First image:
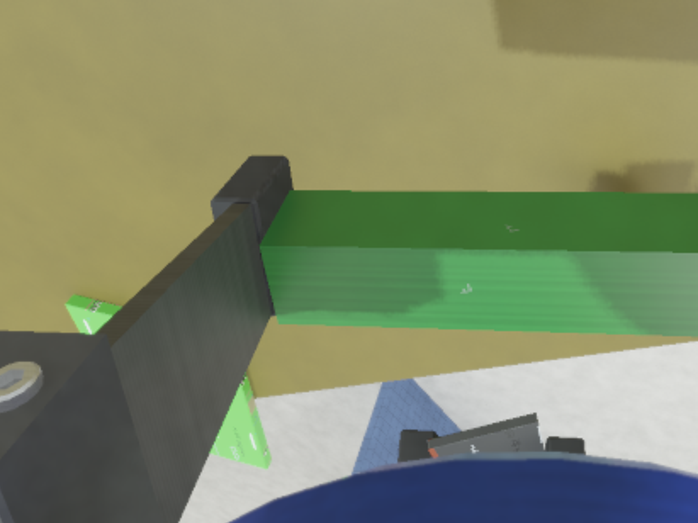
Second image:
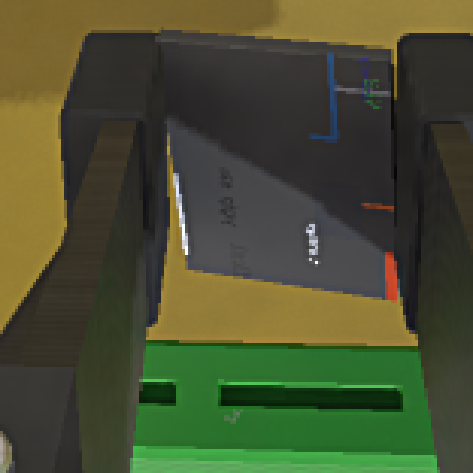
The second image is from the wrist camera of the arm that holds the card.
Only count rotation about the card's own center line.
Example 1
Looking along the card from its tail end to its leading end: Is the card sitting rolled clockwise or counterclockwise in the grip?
clockwise
